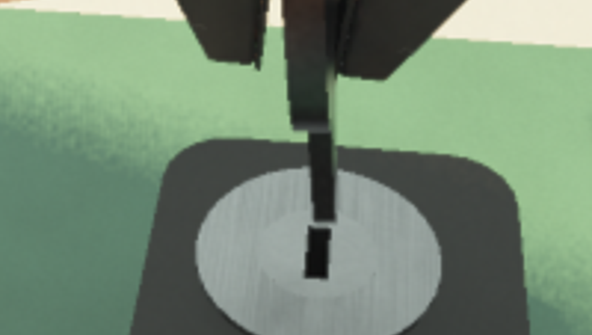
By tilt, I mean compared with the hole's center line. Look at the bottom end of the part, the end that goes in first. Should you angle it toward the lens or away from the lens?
away

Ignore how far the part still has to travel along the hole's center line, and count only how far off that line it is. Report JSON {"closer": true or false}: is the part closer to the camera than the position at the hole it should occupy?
{"closer": true}

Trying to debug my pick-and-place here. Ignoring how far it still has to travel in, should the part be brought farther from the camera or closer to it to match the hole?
Farther

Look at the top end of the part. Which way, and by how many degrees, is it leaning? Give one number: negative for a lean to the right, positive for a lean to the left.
+7°

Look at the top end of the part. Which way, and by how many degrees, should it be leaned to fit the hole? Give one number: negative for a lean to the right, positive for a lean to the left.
-7°
